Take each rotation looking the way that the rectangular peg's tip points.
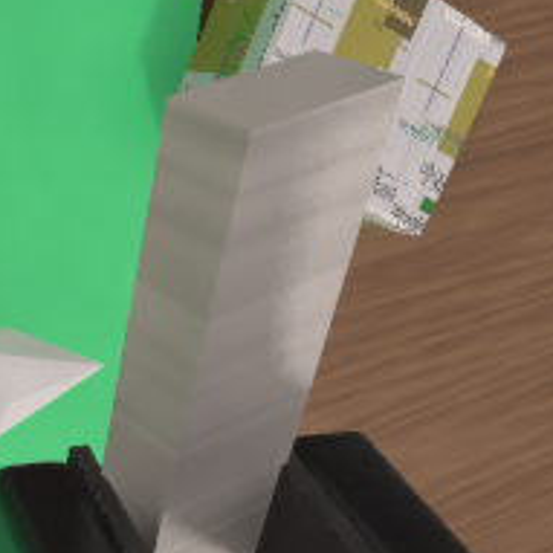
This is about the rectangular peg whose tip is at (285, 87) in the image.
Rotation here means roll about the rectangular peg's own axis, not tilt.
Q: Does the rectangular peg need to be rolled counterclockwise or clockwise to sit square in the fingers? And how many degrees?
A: 23° counterclockwise
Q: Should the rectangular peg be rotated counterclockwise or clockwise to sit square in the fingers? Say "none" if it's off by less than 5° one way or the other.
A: counterclockwise
